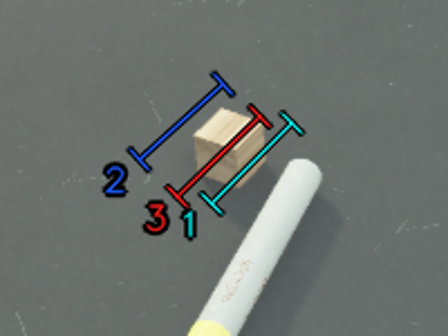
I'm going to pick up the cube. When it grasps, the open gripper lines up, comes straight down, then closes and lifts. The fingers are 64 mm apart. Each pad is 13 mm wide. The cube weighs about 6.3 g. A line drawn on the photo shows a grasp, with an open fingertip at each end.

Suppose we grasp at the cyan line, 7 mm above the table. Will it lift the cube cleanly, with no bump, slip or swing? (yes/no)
yes
